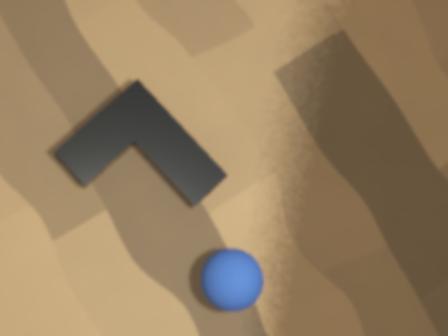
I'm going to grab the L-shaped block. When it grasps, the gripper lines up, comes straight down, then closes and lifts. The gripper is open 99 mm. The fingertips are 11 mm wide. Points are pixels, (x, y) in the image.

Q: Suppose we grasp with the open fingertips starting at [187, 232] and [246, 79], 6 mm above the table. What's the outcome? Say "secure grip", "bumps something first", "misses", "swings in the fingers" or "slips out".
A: secure grip
